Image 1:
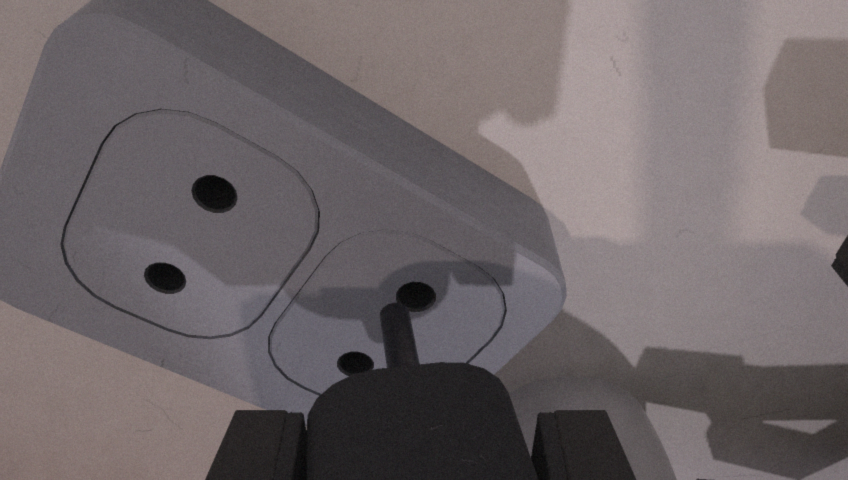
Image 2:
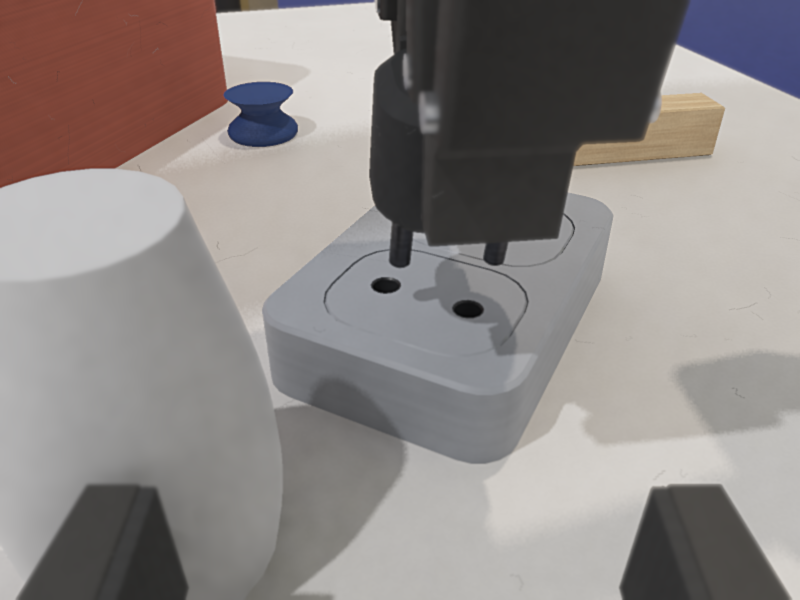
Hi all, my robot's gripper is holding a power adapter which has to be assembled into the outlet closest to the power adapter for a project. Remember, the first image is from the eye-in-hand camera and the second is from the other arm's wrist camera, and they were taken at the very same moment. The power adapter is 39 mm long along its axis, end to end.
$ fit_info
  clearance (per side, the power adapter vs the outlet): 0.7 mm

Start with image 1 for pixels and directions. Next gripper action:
Tilt the power adapter's rear end 8° left and 4° farther from the camera, pivoting on its tip. Turn it 34° clockwise, as seen from its rear end. Shift the power adapter 0.0020 m left and 0.0038 m farther from the camera. Then push it straight in.
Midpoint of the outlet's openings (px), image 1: (384, 332)
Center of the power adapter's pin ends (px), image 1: (395, 360)
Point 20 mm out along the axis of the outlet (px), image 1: (378, 430)
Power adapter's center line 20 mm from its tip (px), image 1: (413, 467)
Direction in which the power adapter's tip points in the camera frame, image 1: [-0.14, -0.54, 0.83]
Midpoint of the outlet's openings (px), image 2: (426, 296)
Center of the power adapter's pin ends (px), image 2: (446, 261)
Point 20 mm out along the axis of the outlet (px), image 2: (428, 211)
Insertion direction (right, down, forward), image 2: [0.00, 0.81, 0.58]
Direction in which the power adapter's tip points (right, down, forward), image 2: [-0.07, 0.73, 0.68]
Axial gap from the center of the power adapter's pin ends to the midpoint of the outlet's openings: 0.0098 m
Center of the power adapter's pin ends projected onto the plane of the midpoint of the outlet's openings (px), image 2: (444, 301)
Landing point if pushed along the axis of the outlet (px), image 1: (397, 316)

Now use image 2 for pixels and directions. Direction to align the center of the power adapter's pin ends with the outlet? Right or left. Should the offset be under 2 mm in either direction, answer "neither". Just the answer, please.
Left
